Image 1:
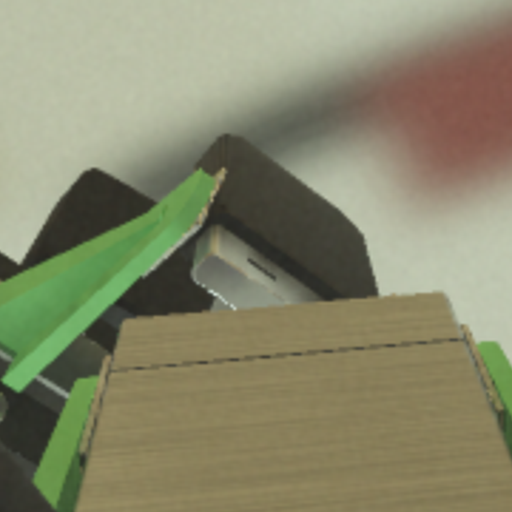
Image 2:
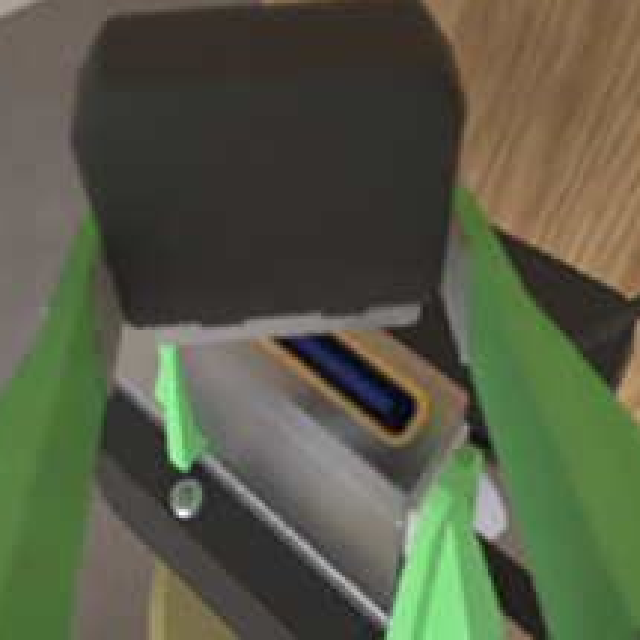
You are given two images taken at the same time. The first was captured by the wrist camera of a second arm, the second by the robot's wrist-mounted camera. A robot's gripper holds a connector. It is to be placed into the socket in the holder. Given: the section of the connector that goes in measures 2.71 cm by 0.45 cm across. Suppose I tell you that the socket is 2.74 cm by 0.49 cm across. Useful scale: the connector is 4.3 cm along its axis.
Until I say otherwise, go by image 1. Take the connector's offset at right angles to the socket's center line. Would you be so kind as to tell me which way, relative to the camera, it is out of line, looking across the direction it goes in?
Away from the camera
